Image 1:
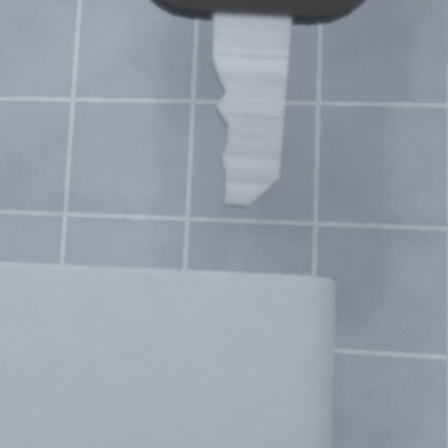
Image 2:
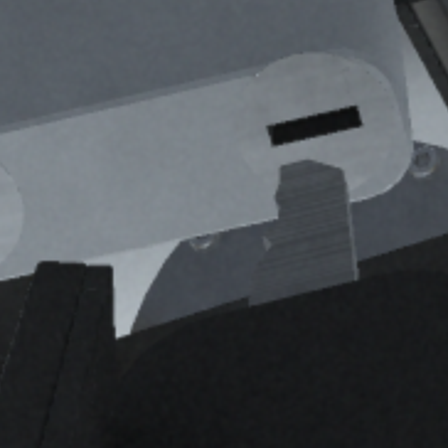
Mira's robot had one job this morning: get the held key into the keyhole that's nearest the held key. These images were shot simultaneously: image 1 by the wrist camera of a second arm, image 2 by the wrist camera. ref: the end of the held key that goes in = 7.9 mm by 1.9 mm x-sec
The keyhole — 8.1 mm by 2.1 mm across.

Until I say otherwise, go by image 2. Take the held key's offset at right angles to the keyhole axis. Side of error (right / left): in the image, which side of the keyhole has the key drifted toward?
Left
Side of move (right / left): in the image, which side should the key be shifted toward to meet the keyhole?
Right
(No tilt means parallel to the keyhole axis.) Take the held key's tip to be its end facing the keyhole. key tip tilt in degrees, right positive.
-2
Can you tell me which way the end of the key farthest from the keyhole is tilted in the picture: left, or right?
Right
